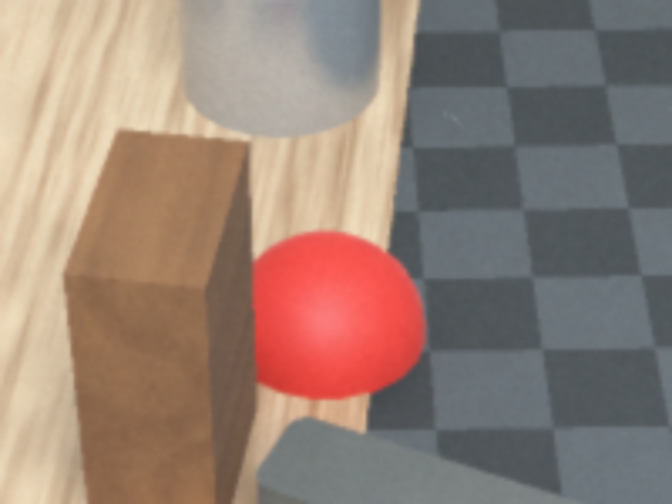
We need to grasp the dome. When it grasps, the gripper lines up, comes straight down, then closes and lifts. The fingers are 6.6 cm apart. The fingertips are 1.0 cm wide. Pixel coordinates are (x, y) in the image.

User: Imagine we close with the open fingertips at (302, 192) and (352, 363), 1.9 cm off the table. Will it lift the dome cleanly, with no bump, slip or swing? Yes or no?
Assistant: No
